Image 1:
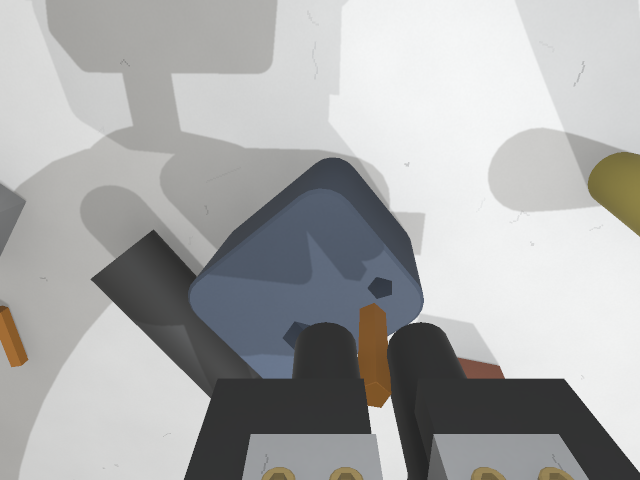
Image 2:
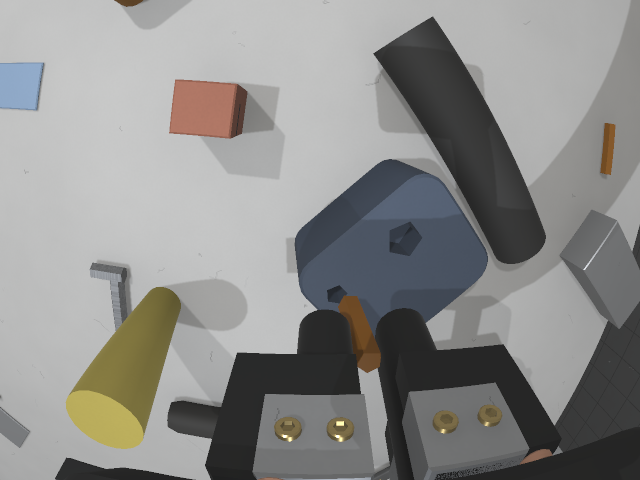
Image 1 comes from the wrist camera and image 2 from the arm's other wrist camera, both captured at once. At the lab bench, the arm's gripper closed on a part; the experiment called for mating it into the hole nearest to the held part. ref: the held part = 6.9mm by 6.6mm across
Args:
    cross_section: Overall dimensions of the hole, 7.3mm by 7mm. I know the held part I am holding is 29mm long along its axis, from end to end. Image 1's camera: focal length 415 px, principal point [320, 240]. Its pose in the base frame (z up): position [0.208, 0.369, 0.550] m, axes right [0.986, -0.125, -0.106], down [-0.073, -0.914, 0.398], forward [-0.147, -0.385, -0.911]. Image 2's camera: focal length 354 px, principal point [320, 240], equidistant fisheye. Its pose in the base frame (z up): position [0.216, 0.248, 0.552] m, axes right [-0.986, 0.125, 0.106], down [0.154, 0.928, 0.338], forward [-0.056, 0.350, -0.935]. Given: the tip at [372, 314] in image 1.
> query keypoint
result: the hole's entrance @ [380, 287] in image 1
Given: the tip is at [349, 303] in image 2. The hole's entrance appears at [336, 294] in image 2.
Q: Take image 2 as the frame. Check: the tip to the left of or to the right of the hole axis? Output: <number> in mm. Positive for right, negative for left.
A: 3.0
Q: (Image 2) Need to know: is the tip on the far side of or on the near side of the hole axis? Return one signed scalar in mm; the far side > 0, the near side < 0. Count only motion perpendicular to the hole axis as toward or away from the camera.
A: -1.3
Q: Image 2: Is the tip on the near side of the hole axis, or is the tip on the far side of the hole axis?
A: Near side
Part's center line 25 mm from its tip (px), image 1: [373, 380]
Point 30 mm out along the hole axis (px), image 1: [384, 356]
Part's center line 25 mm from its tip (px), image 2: [366, 351]
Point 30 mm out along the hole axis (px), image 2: [352, 347]
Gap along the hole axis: 10.3 mm
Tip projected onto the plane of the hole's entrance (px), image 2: [343, 288]
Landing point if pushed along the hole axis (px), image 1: [371, 294]
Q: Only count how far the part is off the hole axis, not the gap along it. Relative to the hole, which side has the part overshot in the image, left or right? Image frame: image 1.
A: Left
